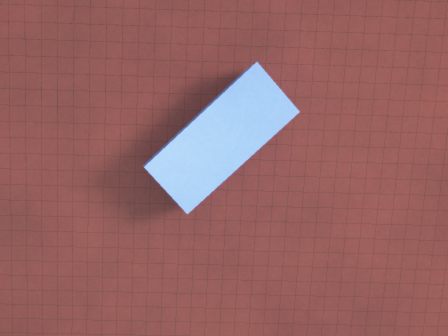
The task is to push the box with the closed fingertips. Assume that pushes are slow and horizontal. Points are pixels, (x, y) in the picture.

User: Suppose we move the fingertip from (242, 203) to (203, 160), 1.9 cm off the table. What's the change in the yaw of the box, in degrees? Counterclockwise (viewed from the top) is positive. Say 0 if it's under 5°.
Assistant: -26
